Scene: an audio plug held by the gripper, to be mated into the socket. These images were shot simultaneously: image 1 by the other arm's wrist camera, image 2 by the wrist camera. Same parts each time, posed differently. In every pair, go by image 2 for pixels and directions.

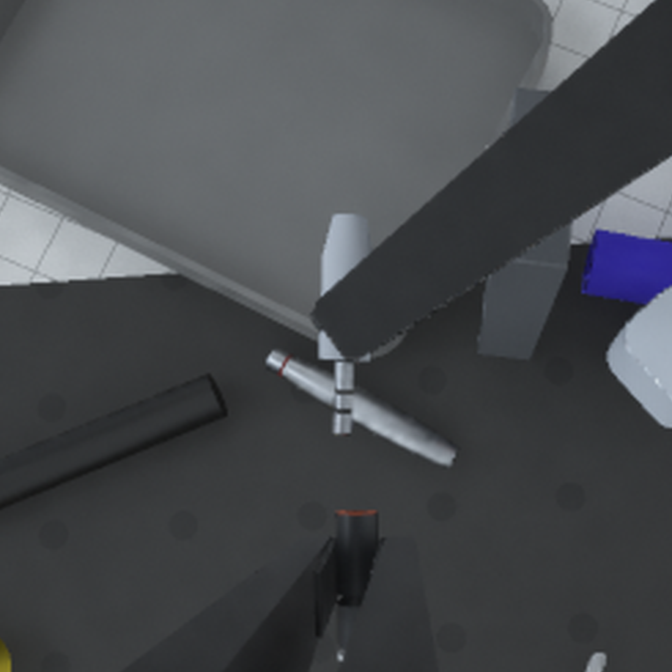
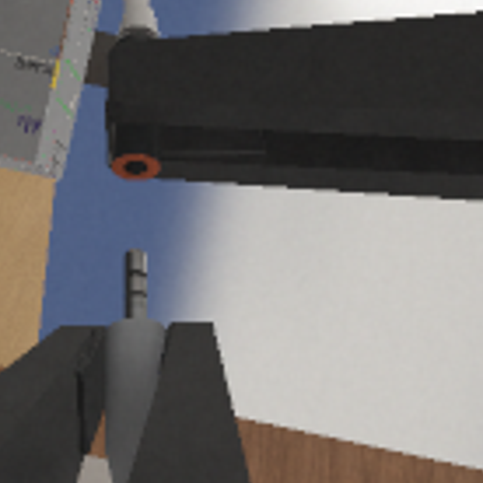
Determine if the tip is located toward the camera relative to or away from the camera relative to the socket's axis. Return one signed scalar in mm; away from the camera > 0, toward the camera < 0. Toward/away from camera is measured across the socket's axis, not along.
3

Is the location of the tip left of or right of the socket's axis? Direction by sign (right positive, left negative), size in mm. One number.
0

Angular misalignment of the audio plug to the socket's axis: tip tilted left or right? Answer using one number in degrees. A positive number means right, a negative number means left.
-2

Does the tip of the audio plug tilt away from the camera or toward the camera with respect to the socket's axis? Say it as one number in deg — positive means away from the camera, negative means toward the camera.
3

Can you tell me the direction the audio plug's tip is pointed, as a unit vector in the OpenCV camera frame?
[-0.05, -0.84, 0.55]

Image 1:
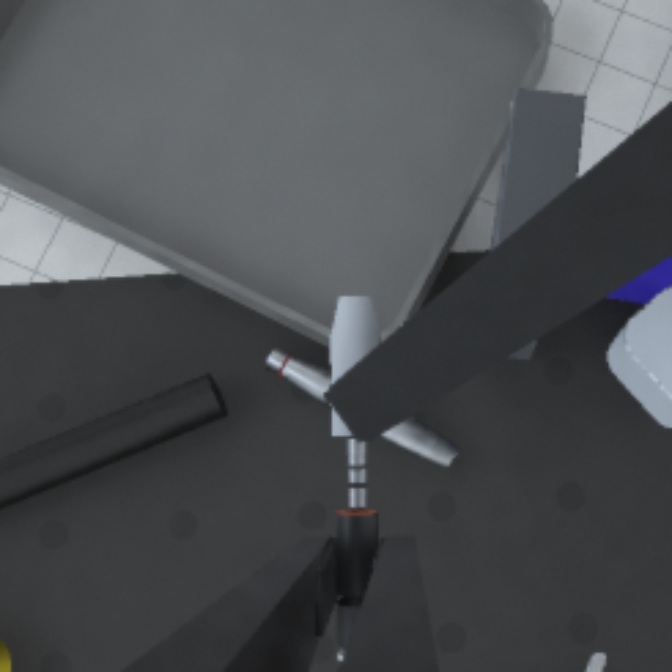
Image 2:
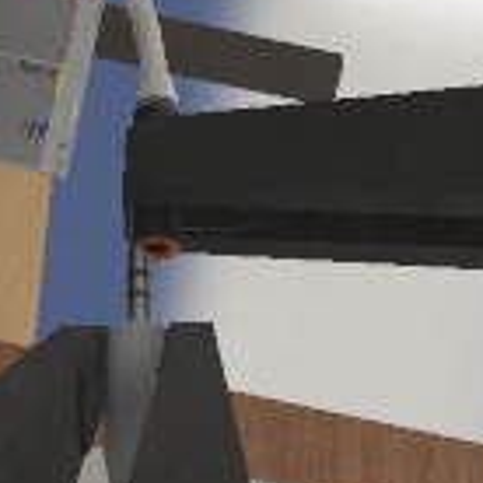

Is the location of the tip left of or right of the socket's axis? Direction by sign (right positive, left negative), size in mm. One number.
-3

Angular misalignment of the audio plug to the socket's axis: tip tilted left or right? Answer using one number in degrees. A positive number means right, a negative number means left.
0

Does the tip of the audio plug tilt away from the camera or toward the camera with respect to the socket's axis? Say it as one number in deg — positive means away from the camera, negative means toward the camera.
0

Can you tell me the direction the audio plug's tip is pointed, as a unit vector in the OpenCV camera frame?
[-0.02, -0.88, 0.48]

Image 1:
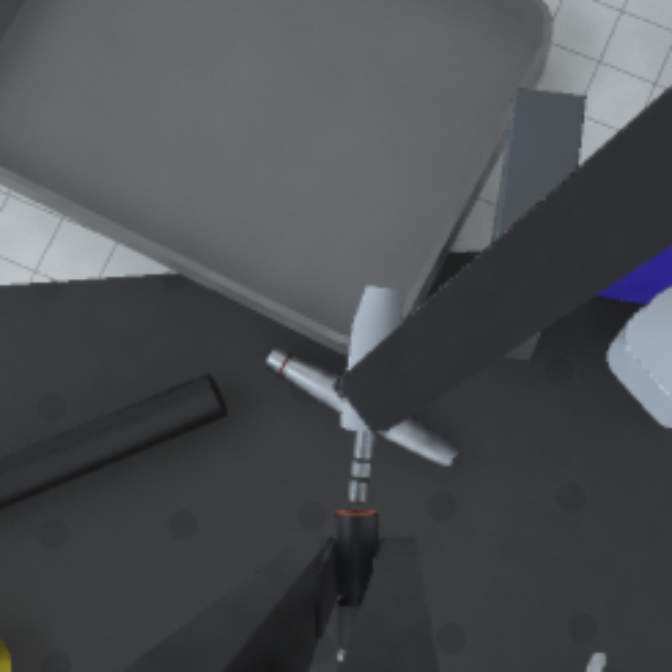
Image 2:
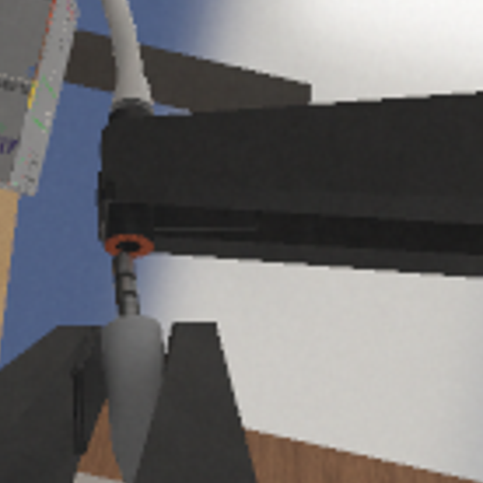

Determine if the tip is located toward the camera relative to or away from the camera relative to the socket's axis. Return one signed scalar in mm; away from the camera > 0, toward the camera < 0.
0

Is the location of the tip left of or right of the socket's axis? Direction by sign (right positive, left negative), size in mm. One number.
-1

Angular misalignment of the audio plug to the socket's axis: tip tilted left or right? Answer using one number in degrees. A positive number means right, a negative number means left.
-7

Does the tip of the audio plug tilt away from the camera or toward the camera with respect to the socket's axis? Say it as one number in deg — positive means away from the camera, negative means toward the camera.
7

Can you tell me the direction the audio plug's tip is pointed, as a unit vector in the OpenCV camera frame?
[-0.14, -0.79, 0.60]

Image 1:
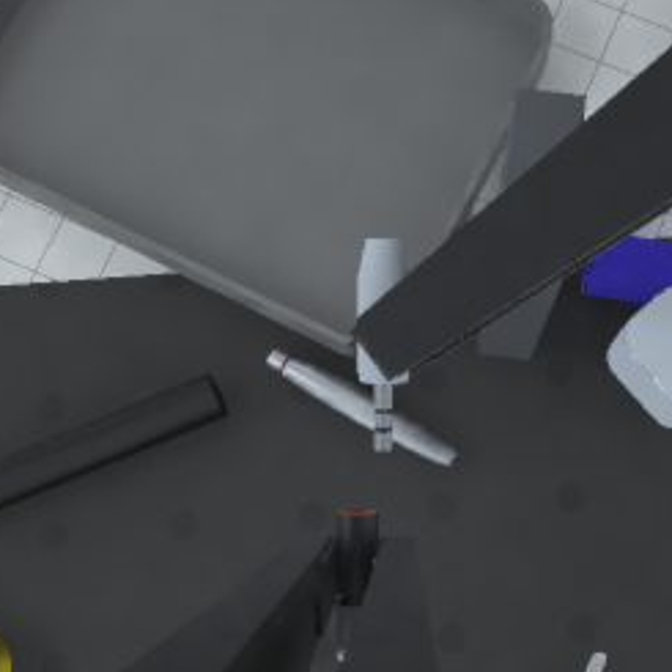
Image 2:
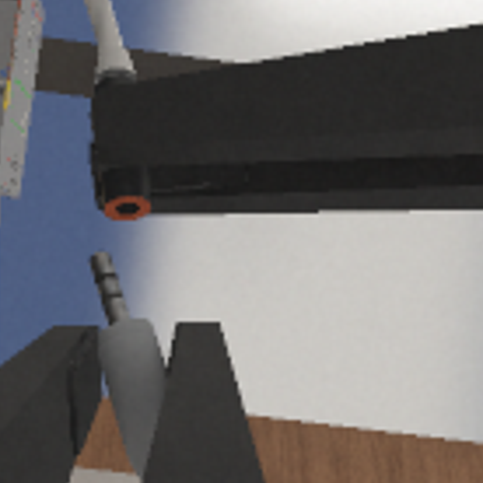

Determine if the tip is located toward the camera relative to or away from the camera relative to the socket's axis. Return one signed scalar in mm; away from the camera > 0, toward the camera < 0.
-5

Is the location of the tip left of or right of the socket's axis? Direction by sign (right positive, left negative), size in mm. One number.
-5

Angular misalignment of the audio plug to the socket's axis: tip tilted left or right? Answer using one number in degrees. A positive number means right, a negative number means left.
-11

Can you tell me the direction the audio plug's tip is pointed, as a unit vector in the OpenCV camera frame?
[-0.31, -0.82, 0.48]
